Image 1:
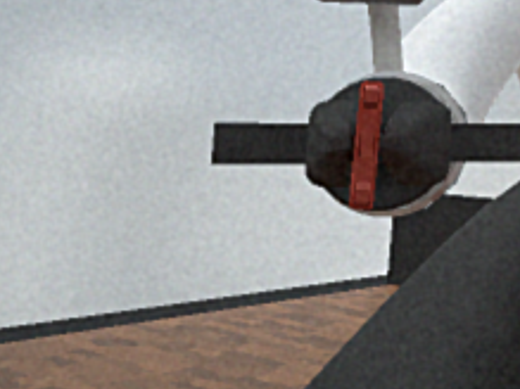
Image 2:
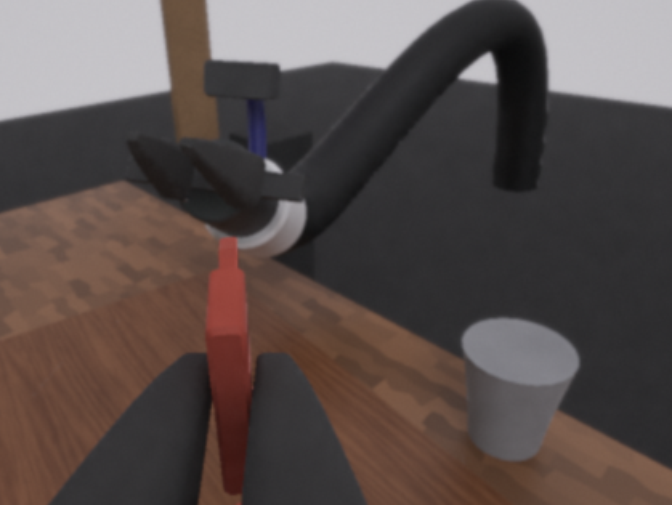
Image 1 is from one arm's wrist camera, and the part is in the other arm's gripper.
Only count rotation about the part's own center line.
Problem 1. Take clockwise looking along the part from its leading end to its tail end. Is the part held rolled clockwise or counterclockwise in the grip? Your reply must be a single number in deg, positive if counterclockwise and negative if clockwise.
-2
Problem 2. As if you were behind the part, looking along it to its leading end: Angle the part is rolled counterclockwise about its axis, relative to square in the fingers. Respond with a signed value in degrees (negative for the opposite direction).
2
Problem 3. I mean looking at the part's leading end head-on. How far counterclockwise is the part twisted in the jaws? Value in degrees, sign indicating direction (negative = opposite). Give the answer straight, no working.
-2
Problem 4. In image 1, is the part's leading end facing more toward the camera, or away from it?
toward
